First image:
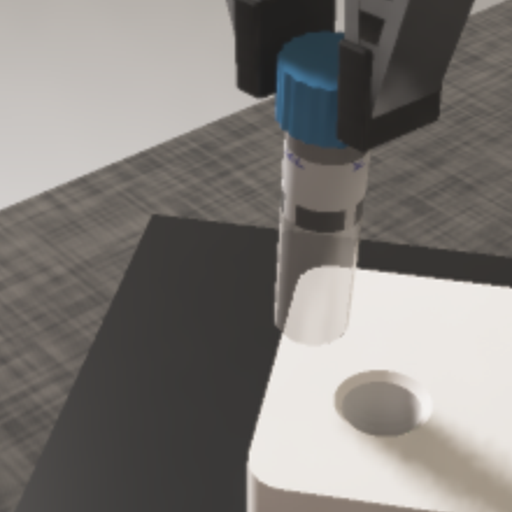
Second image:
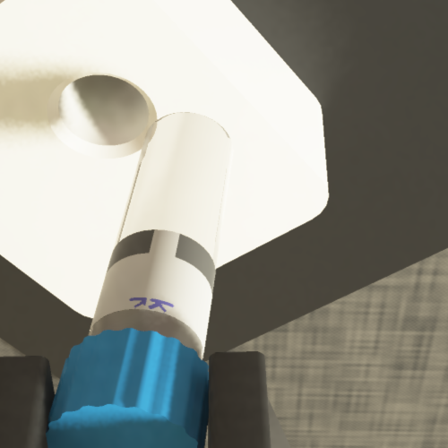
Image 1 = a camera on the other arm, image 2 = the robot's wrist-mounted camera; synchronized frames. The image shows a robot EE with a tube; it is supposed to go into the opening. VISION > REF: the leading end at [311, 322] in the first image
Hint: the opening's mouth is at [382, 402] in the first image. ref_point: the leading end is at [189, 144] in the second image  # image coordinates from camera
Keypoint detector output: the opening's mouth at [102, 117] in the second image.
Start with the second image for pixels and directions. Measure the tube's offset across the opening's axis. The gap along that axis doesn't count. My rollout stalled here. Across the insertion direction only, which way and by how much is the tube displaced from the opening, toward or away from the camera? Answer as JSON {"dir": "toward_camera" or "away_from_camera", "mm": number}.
{"dir": "toward_camera", "mm": 8.2}
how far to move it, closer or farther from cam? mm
farther, 8.2 mm
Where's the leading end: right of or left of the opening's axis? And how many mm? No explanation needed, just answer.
Right, 16.5 mm
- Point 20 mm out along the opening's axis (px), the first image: [391, 328]
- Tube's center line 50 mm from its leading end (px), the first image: [330, 111]
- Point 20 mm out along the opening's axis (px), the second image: [85, 188]
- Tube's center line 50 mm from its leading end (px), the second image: [137, 383]
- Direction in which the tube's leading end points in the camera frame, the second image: [0.06, -0.59, 0.81]
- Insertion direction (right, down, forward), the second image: [0.00, -0.61, 0.80]
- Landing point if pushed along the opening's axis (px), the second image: [194, 98]
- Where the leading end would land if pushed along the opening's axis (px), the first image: [309, 370]
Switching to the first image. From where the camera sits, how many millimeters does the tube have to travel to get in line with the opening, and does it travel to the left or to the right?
16.4 mm, to the right
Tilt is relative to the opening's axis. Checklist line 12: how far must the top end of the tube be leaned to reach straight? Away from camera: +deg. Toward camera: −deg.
3°
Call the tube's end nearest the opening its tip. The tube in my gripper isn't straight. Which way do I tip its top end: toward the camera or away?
Away from the camera.
